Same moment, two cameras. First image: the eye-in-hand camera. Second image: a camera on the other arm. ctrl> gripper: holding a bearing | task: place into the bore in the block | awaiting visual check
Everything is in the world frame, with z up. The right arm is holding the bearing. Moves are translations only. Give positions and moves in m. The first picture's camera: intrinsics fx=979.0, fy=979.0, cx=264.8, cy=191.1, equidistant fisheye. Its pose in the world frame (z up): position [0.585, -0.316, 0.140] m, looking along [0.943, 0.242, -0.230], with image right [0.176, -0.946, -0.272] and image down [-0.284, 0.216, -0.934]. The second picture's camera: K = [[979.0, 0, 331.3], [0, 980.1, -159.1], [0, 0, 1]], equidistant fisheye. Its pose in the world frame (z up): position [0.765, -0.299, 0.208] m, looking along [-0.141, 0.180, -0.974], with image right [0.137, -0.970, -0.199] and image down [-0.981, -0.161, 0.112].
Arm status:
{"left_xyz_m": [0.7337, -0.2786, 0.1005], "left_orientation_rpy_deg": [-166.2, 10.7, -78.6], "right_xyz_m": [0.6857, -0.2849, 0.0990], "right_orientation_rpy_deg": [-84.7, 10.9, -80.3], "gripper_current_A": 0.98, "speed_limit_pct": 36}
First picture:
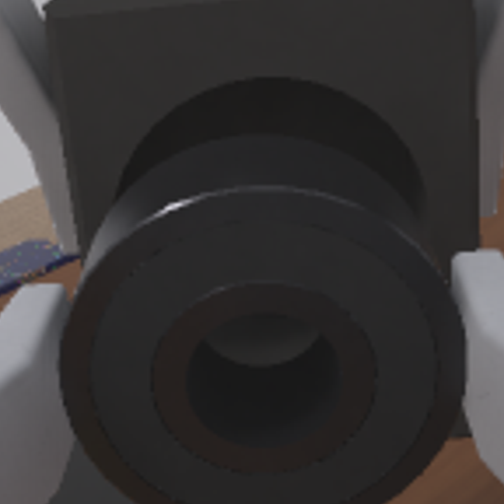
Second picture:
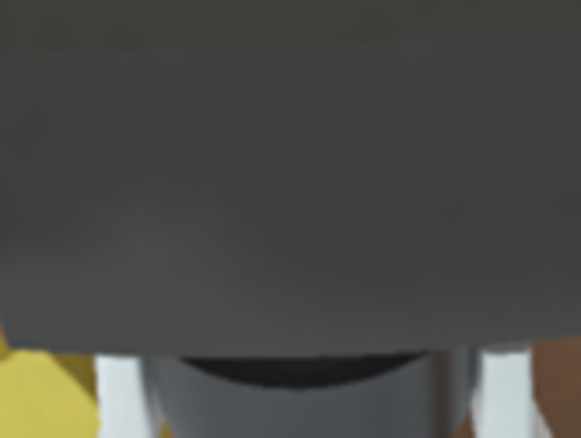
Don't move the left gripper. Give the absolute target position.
[0.7337, -0.2786, 0.1005]
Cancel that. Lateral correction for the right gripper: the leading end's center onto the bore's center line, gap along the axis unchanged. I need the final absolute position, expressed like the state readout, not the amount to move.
[0.6859, -0.2874, 0.1012]
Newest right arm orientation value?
[-84.7, 10.9, -80.3]
